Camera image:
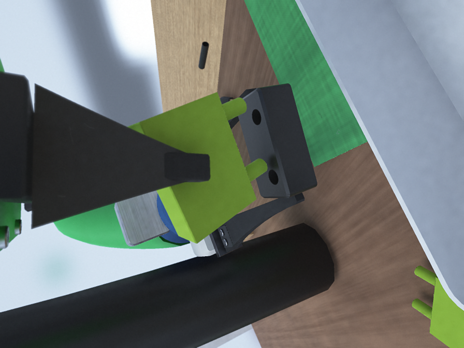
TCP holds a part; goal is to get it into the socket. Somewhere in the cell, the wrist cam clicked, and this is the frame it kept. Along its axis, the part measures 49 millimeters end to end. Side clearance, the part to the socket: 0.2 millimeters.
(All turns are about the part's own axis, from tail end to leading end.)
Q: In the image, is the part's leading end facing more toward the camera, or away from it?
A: Away
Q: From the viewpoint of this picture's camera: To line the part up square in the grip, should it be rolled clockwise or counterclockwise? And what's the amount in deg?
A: Counterclockwise, 8°
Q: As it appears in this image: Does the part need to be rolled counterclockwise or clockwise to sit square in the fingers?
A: Counterclockwise
